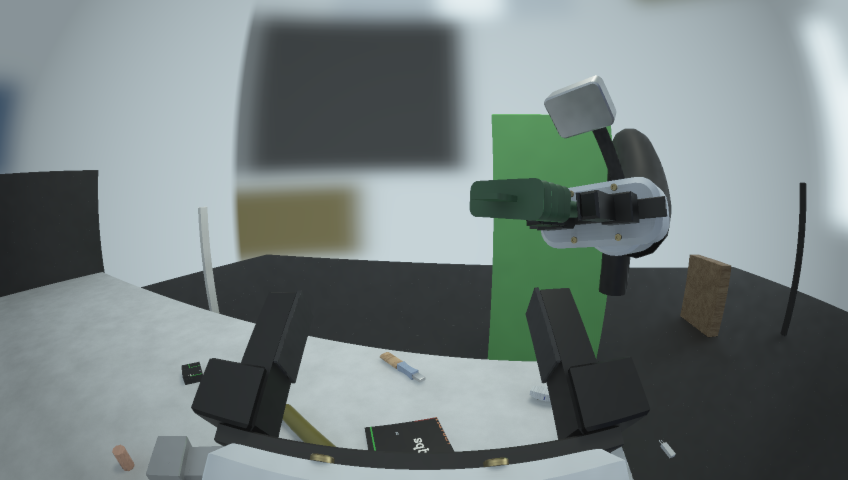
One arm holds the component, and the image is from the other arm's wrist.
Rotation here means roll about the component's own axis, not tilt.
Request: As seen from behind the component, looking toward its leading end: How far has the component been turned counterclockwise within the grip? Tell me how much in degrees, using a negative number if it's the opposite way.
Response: 9
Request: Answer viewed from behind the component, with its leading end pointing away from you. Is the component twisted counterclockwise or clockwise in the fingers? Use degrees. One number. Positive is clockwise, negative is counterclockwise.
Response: -9
